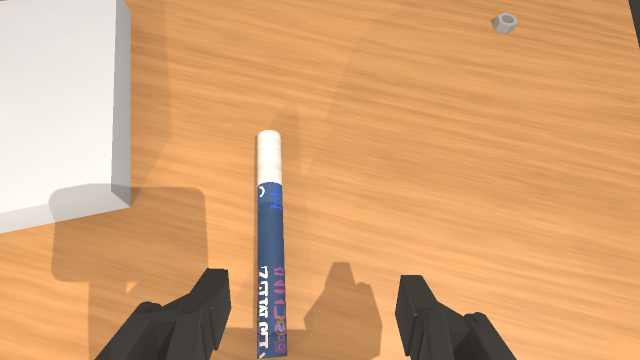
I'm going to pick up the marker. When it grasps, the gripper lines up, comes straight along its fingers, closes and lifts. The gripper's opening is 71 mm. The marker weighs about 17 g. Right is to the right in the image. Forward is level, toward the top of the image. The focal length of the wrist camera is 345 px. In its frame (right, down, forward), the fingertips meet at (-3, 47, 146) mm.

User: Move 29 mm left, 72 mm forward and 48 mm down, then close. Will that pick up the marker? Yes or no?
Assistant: Yes

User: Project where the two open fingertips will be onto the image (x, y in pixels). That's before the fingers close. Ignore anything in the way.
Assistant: (213, 183) and (324, 187)

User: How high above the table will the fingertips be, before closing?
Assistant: 15 mm

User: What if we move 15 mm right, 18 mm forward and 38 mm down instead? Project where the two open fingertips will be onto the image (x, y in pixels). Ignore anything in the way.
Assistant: (276, 265) and (406, 269)
